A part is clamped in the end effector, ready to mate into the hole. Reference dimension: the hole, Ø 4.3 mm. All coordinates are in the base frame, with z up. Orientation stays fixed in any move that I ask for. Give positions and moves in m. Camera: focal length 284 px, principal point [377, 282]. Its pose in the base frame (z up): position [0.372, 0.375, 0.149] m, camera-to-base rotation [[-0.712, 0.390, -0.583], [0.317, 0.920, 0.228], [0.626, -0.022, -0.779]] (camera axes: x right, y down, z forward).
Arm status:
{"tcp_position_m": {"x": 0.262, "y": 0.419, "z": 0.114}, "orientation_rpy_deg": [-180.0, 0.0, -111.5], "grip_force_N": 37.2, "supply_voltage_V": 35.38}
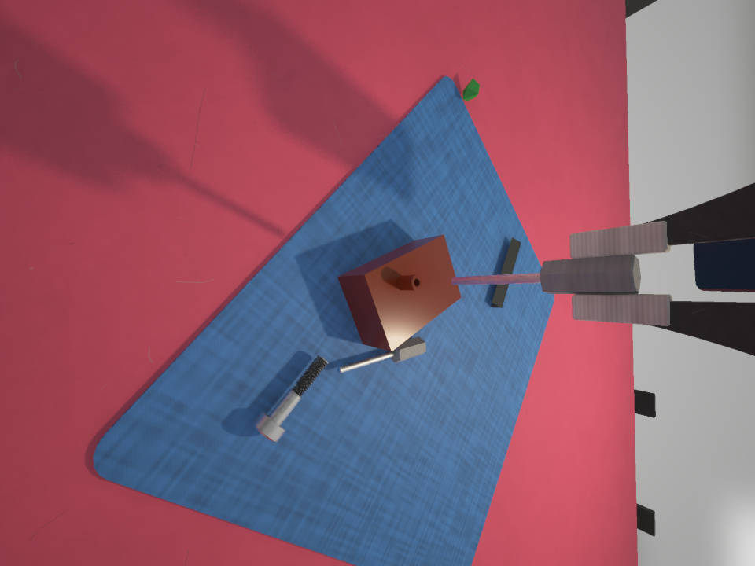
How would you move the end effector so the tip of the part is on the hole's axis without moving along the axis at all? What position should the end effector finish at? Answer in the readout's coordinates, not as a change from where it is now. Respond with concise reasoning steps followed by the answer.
Now at {"x": 0.262, "y": 0.419, "z": 0.114}
Move by {"x": 0.003, "y": -0.001, "z": 0.000}
x: 0.262 + 0.003 = 0.265
y: 0.419 - 0.001 = 0.418
z: 0.114 + 0.000 = 0.114
Answer: {"x": 0.265, "y": 0.418, "z": 0.114}

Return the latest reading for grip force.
37.2 N

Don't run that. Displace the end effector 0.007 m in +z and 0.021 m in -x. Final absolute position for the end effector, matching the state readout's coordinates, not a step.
{"x": 0.241, "y": 0.419, "z": 0.121}
